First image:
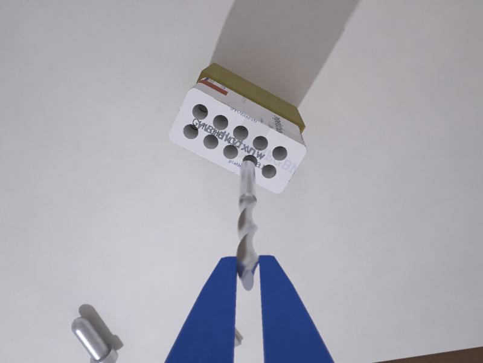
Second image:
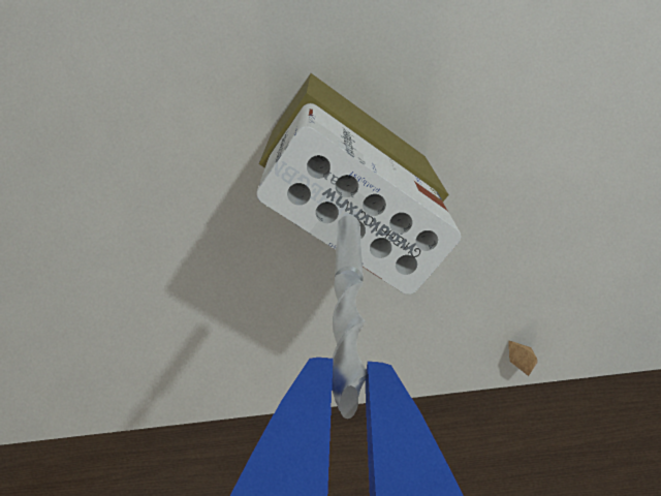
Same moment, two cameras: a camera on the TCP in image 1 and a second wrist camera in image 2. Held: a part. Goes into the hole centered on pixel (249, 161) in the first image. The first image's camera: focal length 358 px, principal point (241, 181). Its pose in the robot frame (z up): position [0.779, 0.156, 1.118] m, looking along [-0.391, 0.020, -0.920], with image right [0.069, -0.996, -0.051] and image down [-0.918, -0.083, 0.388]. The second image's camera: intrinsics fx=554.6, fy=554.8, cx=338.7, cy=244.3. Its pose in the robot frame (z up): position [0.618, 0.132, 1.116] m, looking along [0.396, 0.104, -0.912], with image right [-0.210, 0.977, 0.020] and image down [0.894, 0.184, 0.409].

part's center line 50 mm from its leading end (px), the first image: (247, 202)
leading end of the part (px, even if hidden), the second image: (348, 225)
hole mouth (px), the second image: (346, 186)
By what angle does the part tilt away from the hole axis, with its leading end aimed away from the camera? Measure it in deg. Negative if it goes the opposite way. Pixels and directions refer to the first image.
0
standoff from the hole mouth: 29.2 mm
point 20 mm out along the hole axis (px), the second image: (348, 201)
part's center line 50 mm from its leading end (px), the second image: (348, 281)
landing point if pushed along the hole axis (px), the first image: (248, 152)
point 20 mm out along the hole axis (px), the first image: (249, 172)
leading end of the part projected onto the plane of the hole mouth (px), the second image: (346, 201)
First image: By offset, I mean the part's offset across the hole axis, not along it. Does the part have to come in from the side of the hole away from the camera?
No
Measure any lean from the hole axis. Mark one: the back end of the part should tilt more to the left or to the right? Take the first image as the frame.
left
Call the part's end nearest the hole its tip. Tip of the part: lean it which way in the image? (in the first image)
Right
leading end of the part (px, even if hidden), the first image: (247, 167)
